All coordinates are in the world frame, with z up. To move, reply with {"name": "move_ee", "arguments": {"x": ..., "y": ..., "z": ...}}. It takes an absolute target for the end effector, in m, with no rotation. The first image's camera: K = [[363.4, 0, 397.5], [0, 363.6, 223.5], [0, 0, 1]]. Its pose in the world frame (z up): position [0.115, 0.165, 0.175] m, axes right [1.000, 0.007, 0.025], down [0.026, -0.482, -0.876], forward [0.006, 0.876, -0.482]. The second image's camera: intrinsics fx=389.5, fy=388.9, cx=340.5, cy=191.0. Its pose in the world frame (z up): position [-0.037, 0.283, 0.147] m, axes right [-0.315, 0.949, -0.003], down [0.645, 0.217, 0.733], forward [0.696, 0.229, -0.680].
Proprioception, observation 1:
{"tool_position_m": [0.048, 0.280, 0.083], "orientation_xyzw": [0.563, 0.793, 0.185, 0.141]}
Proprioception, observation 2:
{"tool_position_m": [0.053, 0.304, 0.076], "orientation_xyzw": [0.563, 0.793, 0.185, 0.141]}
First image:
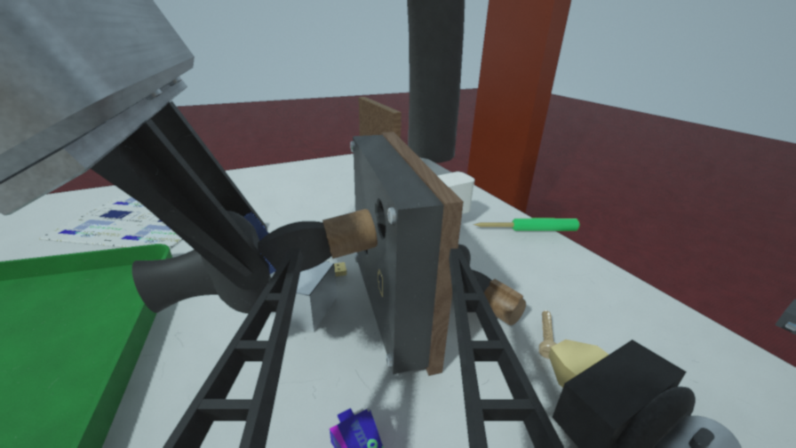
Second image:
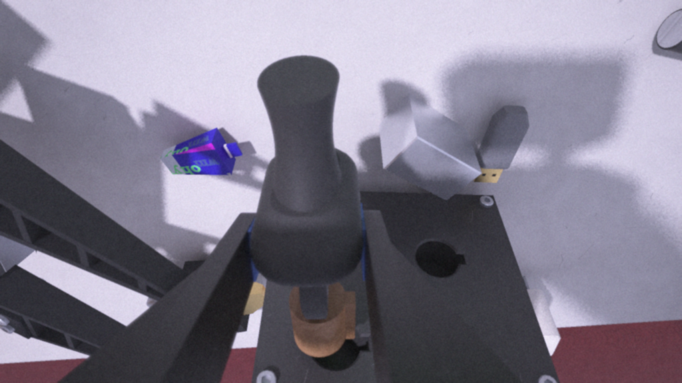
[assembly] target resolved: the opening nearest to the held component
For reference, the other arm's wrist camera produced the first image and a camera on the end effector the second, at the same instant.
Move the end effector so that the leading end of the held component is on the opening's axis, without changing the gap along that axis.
{"name": "move_ee", "arguments": {"x": 0.051, "y": 0.310, "z": 0.077}}
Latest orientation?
[0.563, 0.793, 0.185, 0.141]
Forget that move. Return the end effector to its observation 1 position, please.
{"name": "move_ee", "arguments": {"x": 0.048, "y": 0.280, "z": 0.083}}
